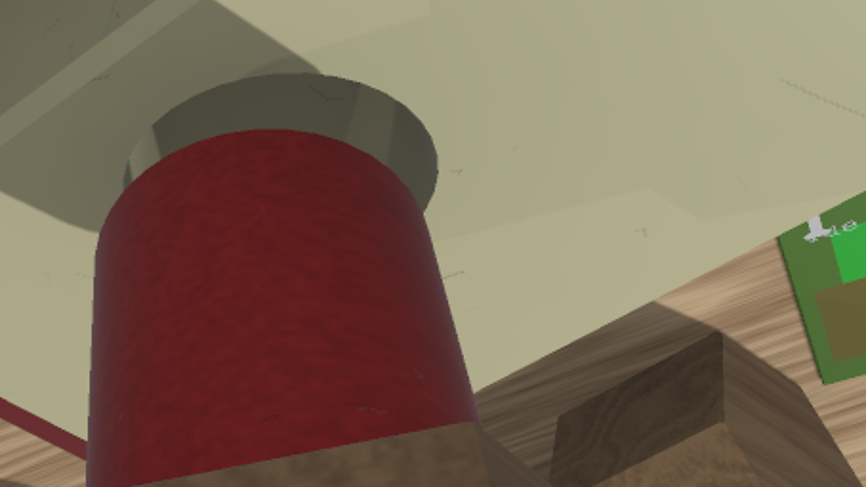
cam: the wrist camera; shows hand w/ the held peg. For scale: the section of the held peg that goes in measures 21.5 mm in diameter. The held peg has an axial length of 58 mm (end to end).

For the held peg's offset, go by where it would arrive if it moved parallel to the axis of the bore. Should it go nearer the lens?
No
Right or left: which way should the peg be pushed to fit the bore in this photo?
It should be pushed to the right.
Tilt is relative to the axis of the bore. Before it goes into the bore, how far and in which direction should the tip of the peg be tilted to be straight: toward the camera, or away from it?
11° toward the camera
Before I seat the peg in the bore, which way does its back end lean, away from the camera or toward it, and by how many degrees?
Toward the camera, by 11 degrees.
